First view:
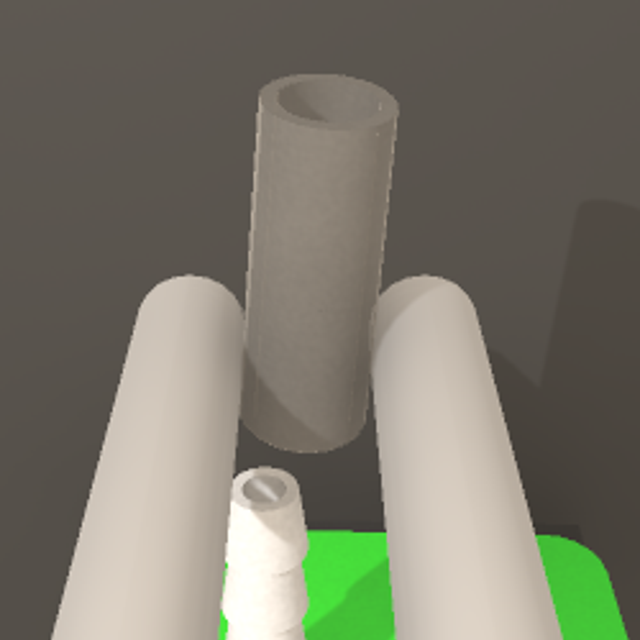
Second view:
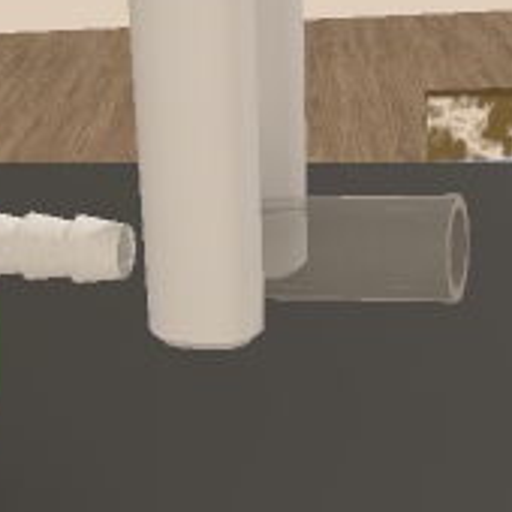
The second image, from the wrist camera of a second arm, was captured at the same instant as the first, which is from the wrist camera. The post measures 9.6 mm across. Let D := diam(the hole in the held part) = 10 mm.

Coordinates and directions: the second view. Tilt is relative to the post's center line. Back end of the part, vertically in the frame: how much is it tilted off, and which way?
3°, up
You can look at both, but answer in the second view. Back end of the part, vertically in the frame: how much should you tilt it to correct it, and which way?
3°, down
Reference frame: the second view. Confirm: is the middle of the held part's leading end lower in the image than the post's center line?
No
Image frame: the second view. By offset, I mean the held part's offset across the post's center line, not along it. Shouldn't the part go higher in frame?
No
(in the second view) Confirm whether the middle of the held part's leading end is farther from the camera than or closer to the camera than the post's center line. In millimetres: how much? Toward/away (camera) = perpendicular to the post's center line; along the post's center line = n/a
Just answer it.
4.8 mm closer
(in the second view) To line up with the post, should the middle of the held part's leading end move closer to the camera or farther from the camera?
Farther
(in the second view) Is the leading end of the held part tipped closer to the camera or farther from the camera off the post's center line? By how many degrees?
5 degrees farther
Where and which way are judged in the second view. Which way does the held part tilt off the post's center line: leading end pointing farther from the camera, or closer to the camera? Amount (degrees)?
5 degrees farther
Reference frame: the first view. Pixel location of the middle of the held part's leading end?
(302, 412)
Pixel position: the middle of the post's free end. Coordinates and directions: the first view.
(264, 488)
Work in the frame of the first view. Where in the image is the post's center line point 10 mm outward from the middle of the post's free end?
(263, 406)
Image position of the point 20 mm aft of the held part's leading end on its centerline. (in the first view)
(316, 241)
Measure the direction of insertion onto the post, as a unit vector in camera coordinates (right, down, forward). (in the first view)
[0.00, 0.97, 0.25]
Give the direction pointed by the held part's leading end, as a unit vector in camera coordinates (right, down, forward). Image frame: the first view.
[-0.07, 0.94, 0.32]
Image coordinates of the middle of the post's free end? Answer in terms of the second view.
(126, 251)
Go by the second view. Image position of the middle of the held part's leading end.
(192, 248)
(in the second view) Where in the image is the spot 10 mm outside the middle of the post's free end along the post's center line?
(195, 255)
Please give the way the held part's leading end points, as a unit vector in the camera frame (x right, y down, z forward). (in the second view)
[-0.90, -0.05, 0.44]
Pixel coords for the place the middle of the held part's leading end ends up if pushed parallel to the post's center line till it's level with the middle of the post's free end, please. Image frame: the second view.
(115, 243)
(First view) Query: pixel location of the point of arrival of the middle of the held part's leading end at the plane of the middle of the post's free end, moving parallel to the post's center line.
(302, 504)
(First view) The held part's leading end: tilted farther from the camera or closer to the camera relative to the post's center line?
Farther
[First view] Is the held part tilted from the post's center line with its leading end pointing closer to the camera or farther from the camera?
Farther
